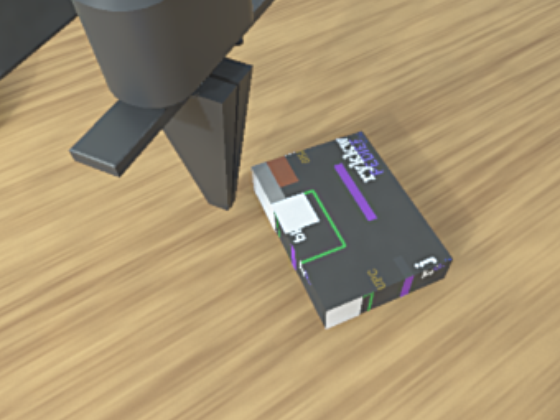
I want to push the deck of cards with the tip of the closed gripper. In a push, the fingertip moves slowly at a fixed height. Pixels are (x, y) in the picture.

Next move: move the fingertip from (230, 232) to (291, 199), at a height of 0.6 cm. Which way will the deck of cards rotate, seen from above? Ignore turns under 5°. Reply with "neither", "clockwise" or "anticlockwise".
clockwise
